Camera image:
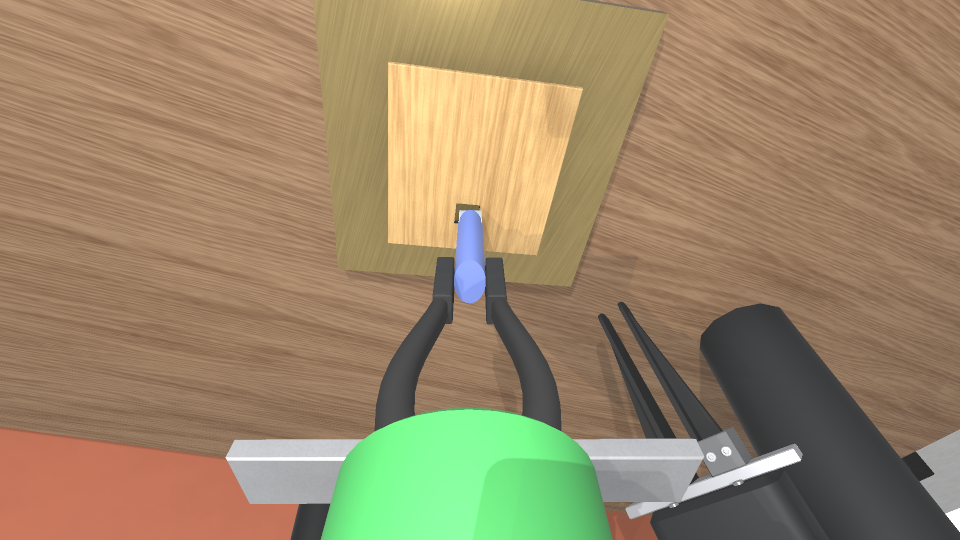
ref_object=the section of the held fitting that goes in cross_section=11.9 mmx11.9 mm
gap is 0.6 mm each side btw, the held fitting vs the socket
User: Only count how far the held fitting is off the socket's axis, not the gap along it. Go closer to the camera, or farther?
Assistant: Closer.

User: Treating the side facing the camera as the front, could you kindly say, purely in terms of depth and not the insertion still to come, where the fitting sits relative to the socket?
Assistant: Behind it

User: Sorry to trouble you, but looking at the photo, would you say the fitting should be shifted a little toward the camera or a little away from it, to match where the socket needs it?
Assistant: toward

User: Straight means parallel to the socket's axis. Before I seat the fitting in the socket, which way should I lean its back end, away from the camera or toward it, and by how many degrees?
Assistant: Away from the camera, by 6 degrees.

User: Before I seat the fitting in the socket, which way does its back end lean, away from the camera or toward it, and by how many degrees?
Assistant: Toward the camera, by 6 degrees.

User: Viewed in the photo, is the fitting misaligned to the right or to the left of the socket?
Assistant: Right

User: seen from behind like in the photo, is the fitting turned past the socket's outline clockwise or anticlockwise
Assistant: anticlockwise

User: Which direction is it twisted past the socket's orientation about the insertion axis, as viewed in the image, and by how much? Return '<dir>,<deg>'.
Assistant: counterclockwise,6

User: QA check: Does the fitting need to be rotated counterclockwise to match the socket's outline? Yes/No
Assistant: No
